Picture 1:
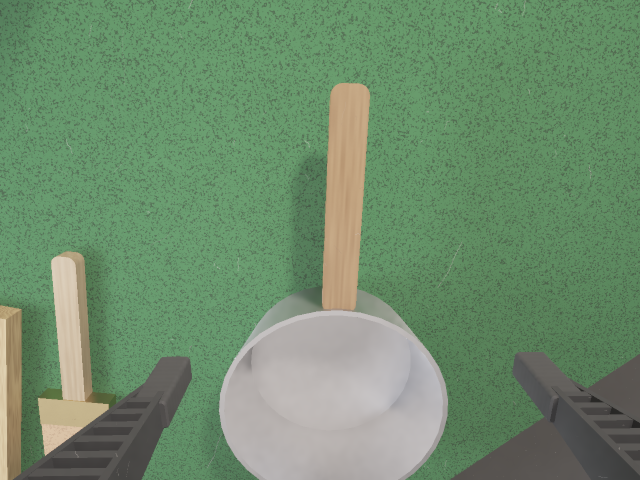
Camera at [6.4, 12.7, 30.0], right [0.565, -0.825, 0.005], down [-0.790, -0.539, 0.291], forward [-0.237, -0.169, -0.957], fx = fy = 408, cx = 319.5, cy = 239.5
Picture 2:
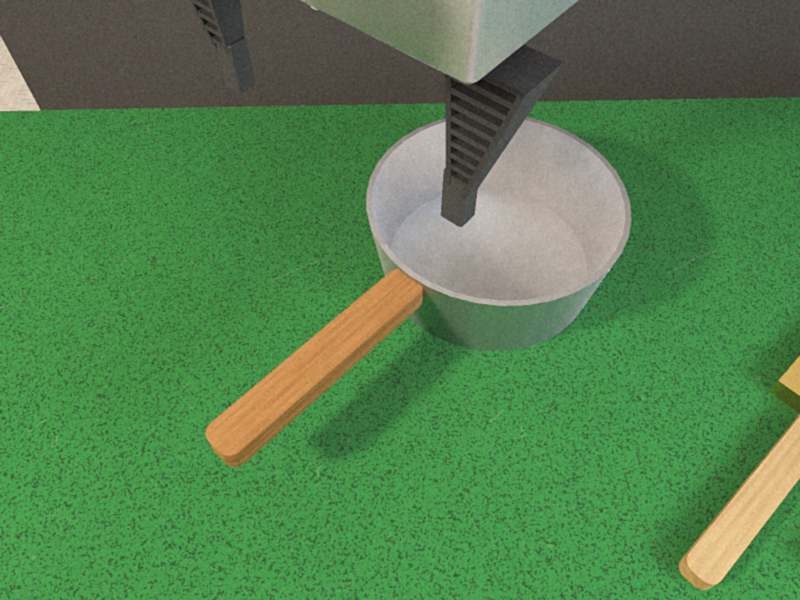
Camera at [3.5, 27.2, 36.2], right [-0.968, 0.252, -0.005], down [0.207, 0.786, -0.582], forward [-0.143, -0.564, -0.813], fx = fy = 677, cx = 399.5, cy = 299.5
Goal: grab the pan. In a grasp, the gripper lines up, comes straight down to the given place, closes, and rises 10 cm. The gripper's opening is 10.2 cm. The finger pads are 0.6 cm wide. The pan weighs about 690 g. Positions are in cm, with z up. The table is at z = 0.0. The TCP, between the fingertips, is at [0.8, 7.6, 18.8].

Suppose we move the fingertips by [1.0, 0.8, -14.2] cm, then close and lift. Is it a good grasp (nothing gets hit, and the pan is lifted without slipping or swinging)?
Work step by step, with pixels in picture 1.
Open fingertips: [254, 220] and [413, 218]
Their height above the table: 4.6 cm
Way in: clear.
The fingers overlap it by 1.3 cm from their tips.
Width at the pads: 2.1 cm
Once gripped, the pads press on it head-on.
Weight: about 690 g
Center of mass: [332, 370], 12.8 cm horizontally from the middle of where it's gripped
That's more twist than the pads can resist.
Answer: No

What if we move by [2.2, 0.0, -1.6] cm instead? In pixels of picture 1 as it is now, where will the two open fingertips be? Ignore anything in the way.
[237, 293] and [534, 289]

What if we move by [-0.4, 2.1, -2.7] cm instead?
[159, 304] and [430, 301]

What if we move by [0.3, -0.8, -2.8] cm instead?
[235, 330] and [499, 326]

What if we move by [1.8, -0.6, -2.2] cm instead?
[250, 303] and [532, 299]
